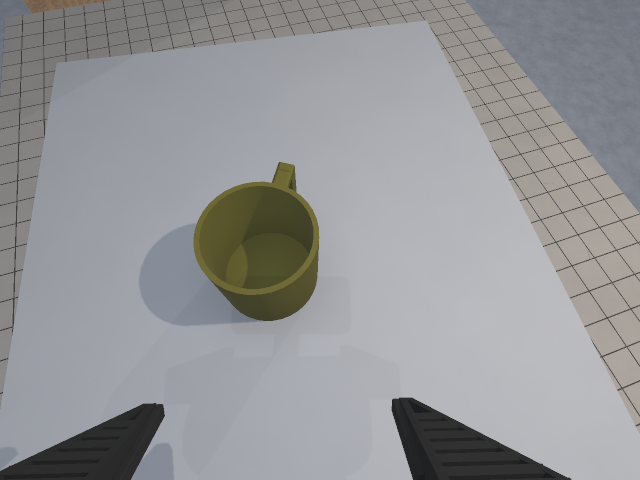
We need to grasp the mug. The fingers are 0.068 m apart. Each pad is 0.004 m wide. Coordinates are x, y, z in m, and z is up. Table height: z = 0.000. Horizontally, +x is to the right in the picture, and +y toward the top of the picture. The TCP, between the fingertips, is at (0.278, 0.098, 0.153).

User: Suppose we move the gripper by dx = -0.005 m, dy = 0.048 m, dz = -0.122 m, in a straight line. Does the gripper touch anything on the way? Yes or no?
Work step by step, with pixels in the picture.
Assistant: Path of the gripper's tip: (279, 406) to (291, 322)
Height above the table: 0.153 m to 0.031 m
Nothing is in the way.
Answer: No
